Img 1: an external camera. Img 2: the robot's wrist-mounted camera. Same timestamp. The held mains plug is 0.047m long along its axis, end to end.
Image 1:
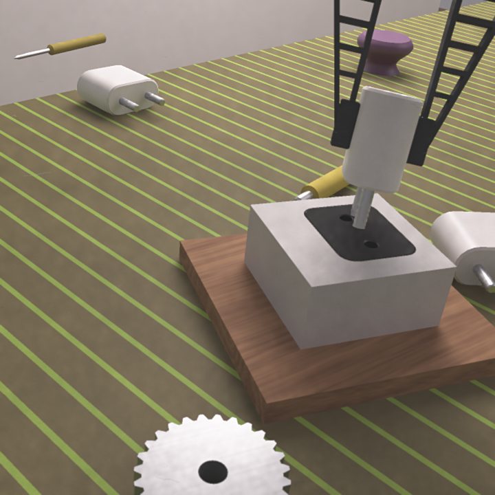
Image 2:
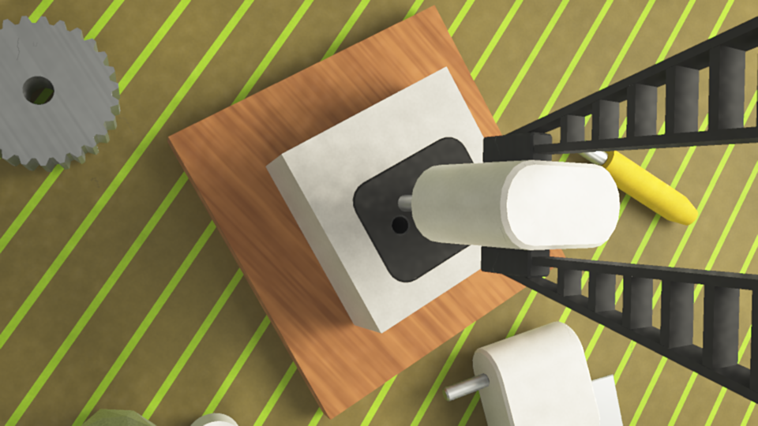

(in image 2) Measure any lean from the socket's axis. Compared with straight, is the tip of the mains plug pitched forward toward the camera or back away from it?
The tip is pitched forward toward the camera.

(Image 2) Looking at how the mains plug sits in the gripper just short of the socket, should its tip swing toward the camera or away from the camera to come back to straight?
Its tip should swing 15° away from the camera.

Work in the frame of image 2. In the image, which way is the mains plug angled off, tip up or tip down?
Tip up

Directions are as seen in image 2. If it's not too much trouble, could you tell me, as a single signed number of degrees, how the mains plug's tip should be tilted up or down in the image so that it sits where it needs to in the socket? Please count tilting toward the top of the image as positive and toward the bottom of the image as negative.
-8°

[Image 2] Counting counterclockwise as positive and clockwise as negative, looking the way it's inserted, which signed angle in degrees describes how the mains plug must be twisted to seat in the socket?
29°

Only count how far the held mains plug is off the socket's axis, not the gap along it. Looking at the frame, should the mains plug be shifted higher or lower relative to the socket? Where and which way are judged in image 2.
Lower
